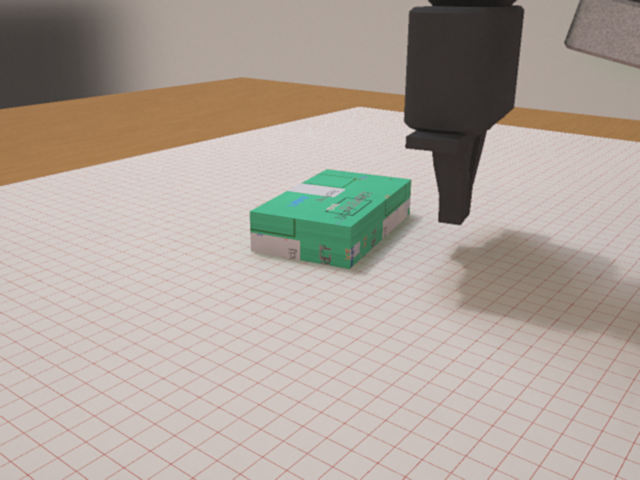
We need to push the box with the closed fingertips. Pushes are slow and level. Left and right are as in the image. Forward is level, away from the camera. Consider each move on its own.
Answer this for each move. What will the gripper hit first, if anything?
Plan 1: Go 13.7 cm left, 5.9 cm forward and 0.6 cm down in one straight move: The box
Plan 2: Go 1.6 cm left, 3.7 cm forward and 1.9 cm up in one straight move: Nothing
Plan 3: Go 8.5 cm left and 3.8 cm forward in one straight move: The box
